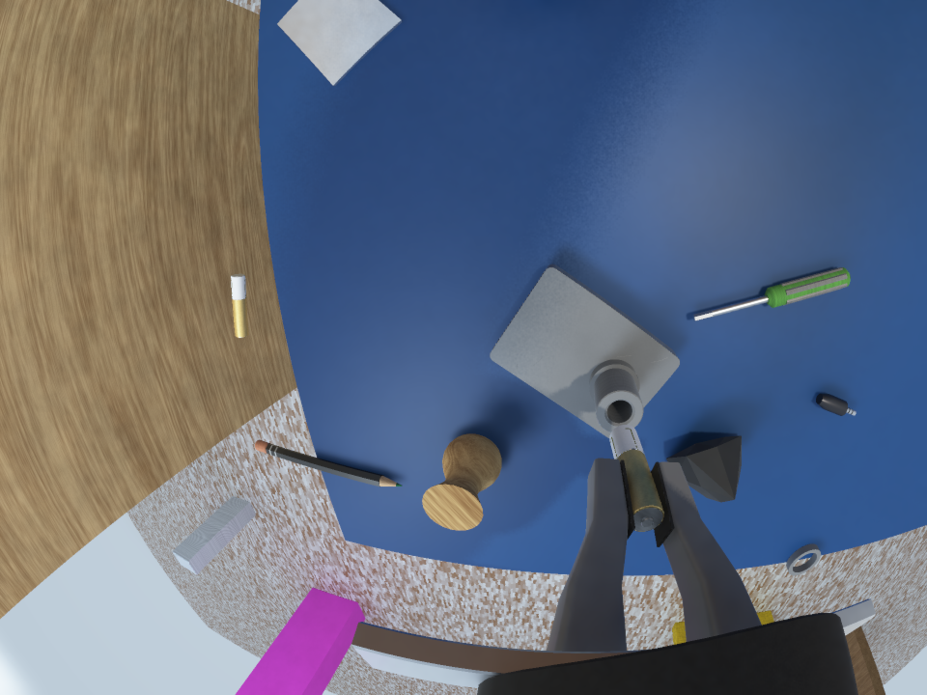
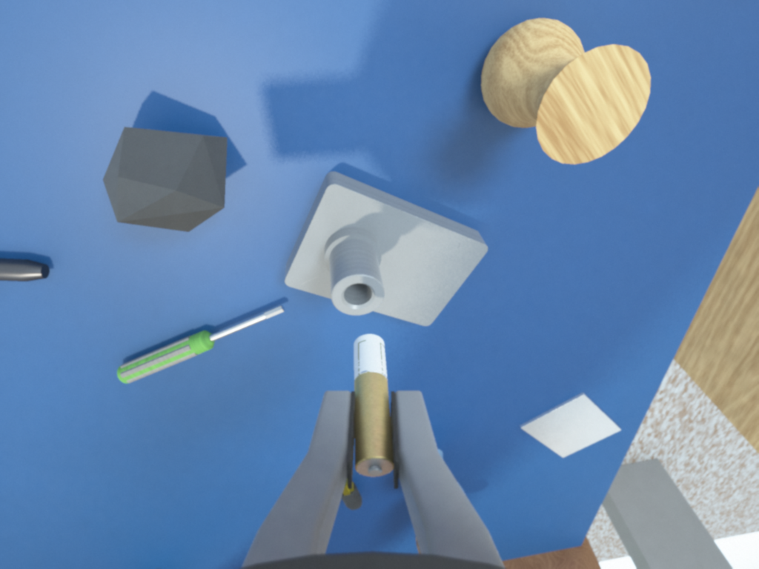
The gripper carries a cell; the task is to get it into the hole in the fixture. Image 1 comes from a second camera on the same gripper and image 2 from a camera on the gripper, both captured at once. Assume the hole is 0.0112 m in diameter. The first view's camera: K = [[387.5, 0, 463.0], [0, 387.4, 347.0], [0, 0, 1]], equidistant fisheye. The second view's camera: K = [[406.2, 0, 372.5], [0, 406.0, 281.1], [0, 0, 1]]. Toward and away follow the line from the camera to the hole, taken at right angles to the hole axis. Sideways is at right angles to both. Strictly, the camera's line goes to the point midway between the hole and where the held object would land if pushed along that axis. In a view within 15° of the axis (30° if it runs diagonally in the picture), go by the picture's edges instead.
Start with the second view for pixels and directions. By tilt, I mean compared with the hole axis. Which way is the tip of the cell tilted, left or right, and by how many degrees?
Right, 4.2 degrees
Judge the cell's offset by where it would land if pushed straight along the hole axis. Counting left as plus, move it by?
1.4 mm
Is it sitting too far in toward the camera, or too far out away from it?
Too far out away from it
